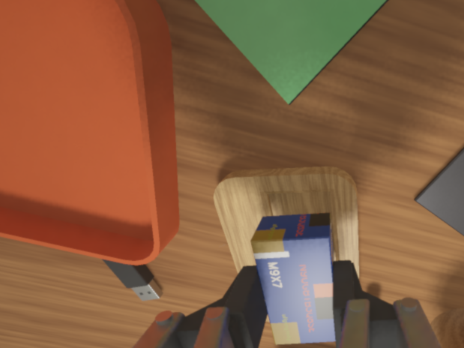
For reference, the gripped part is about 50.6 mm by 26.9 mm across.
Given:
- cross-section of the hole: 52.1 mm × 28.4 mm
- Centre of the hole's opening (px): [304, 243]
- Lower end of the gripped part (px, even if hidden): [303, 266]
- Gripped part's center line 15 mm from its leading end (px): [300, 288]
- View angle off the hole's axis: 37°
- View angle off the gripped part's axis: 35°
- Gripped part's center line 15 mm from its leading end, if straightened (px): [298, 290]
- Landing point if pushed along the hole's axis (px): [308, 244]
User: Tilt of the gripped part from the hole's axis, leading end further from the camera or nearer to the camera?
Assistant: Further
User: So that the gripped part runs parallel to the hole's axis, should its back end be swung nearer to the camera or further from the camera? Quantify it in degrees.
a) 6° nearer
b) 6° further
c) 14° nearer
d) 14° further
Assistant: b
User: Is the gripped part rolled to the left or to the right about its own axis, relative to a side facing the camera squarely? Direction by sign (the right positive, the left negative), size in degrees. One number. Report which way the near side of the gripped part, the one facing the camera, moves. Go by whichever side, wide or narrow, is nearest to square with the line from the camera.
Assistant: -14
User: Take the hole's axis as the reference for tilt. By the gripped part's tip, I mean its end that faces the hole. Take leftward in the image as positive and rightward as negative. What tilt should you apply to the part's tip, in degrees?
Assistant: -2°
